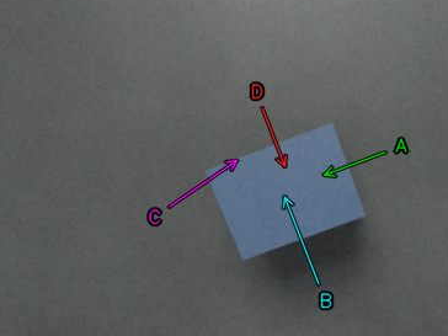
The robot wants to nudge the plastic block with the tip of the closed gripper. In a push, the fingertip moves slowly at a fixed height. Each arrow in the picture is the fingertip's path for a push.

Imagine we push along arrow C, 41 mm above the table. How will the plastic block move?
It slides, and turns clockwise by about 25° (seen from above).
